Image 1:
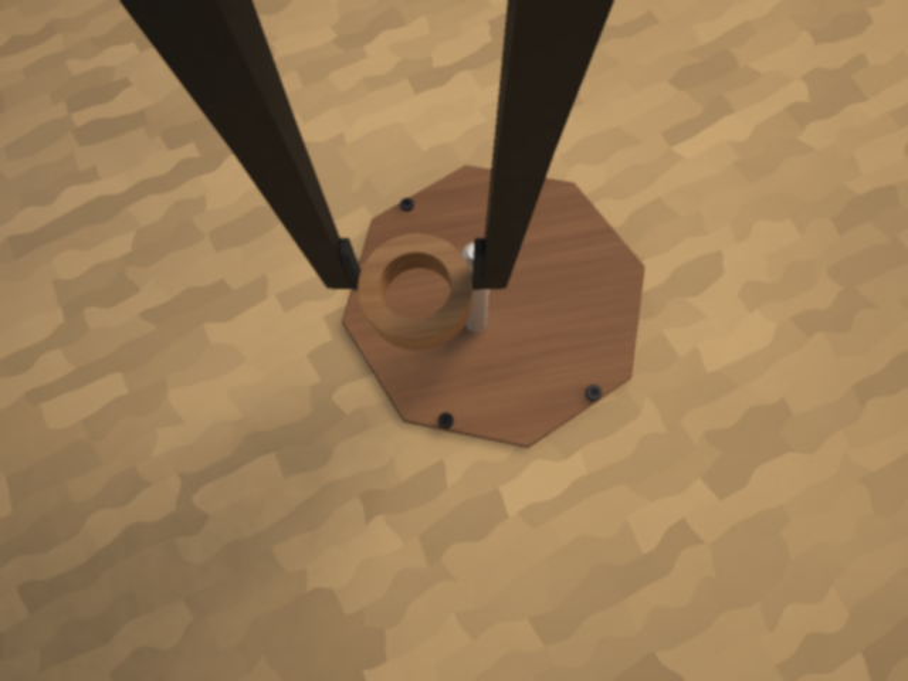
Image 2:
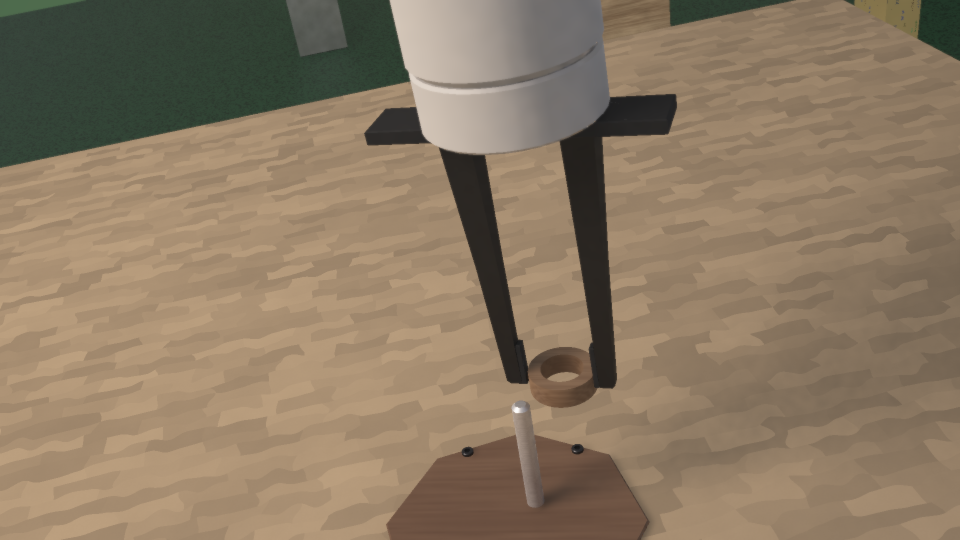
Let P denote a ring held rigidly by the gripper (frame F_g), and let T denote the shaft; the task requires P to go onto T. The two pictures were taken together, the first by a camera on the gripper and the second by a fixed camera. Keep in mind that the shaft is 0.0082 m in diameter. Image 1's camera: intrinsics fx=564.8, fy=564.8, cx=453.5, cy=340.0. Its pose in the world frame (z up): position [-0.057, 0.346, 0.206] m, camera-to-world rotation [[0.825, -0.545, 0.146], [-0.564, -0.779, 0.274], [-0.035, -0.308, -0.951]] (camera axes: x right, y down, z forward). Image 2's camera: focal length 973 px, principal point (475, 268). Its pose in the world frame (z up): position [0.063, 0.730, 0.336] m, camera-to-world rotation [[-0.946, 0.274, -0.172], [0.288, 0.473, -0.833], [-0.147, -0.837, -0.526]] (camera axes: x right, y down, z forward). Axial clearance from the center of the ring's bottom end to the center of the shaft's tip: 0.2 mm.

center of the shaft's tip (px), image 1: (476, 251)
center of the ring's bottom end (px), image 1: (418, 299)
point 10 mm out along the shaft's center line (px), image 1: (476, 235)
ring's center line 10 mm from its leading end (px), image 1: (415, 285)
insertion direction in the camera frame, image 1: [0.04, 0.31, 0.95]
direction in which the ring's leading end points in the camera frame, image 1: [0.04, 0.31, 0.95]
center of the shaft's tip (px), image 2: (520, 404)
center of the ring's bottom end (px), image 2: (564, 385)
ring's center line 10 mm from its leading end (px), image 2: (561, 368)
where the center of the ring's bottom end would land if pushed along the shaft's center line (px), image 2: (564, 386)
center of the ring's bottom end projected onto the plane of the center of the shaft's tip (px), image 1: (418, 299)
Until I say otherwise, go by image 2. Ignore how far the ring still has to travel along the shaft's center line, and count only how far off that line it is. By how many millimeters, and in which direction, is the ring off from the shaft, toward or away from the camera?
8.3 mm away from the camera
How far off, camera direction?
8.3 mm too far from the camera.
